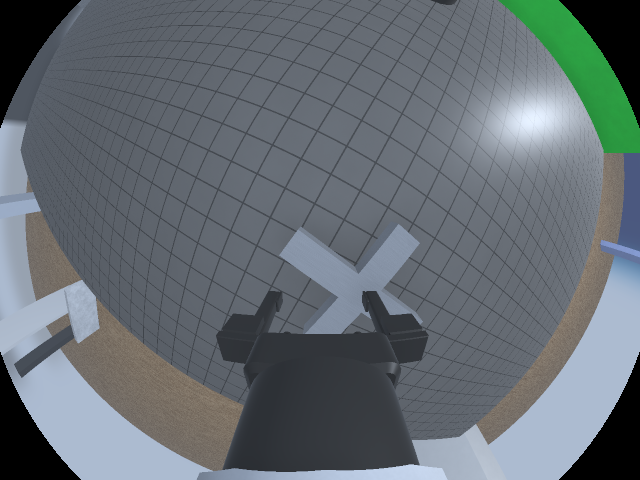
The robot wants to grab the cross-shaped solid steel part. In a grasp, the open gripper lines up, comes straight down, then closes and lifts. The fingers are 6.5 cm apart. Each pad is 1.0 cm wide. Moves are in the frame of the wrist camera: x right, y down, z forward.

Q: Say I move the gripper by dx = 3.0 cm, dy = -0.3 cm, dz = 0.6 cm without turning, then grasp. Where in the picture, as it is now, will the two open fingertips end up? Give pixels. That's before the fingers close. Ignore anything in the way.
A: (319, 291) and (394, 289)

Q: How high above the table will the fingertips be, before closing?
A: 1.3 cm

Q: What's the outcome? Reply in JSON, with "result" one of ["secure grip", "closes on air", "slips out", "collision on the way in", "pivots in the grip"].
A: {"result": "secure grip"}
